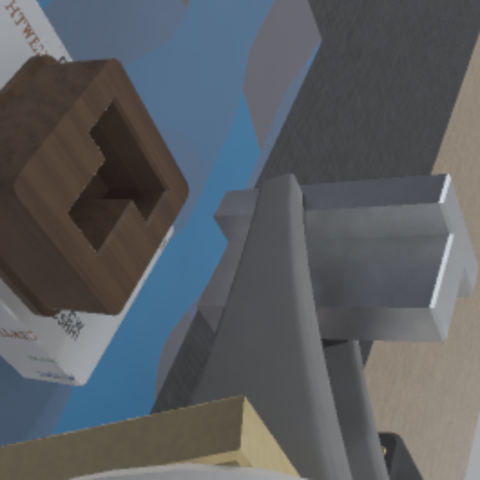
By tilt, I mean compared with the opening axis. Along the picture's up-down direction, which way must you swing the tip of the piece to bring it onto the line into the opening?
Upward

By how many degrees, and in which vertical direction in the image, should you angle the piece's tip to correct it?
4° up

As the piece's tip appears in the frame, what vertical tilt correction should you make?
Tip tilted up

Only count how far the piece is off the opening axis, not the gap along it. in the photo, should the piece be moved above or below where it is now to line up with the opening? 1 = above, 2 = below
1

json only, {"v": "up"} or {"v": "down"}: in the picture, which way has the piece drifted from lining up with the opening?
{"v": "down"}

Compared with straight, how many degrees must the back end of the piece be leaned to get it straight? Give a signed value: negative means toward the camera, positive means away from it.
+3°

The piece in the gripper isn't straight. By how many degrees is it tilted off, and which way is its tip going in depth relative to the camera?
3°, tip away from the camera

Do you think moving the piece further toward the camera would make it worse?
Yes

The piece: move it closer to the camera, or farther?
Farther
